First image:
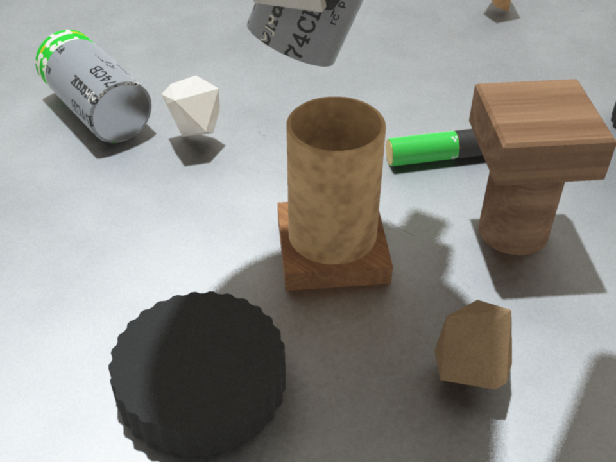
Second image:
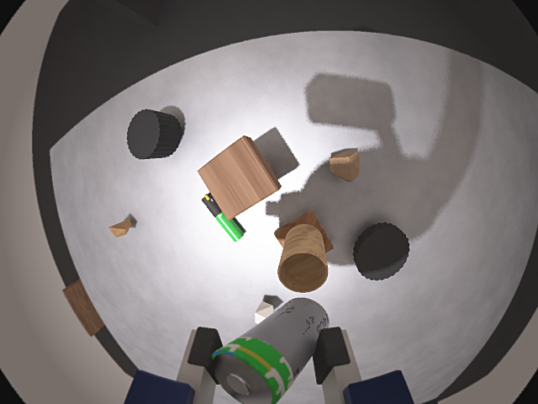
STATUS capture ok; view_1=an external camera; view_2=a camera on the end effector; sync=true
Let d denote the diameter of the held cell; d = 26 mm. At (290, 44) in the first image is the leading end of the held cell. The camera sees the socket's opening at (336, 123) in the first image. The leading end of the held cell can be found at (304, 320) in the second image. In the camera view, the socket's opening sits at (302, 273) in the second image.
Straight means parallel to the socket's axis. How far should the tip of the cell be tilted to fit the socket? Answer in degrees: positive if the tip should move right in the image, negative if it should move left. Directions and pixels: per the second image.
-21°
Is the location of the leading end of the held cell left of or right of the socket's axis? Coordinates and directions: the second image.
right
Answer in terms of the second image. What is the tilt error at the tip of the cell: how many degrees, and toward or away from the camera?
17° away from the camera
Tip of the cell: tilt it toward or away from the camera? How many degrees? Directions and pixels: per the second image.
Toward, 17°
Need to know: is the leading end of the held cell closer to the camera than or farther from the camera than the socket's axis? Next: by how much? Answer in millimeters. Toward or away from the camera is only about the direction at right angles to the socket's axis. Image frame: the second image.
farther, 13.3 mm
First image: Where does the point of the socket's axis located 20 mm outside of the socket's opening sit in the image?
(338, 62)
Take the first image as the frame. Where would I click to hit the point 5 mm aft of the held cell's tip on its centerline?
(297, 27)
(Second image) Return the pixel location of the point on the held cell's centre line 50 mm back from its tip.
(239, 383)
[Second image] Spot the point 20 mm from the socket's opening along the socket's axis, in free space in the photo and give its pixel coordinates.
(301, 296)
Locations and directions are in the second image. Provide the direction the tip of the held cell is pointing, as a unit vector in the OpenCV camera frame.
[0.53, 0.06, 0.85]
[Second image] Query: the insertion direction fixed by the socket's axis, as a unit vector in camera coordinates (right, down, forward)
[0.18, -0.22, 0.96]
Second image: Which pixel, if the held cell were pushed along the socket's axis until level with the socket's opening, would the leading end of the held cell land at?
(305, 291)
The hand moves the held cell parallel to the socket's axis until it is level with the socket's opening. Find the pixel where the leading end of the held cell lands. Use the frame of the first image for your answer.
(291, 115)
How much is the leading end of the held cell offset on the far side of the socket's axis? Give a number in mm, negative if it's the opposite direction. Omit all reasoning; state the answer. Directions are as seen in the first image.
3.6
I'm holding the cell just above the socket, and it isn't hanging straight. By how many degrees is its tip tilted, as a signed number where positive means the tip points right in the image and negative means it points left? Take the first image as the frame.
-23°
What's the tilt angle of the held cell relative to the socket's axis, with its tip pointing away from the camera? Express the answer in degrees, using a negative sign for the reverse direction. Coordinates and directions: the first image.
-14
